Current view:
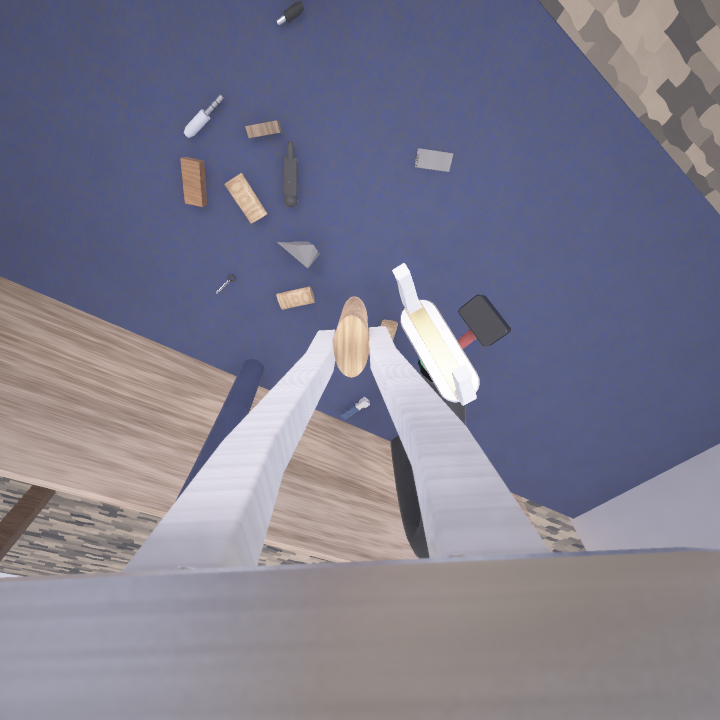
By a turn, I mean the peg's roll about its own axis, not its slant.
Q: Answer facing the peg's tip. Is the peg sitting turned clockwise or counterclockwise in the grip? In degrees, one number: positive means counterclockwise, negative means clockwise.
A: +5
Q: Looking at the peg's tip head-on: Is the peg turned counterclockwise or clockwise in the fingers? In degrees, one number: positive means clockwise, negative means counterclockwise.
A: -5
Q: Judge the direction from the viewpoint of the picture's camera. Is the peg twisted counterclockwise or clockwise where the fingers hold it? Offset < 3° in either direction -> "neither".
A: clockwise
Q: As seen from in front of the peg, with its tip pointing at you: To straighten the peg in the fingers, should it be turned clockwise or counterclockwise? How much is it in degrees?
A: clockwise, 5°
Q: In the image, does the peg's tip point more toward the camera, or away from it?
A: away
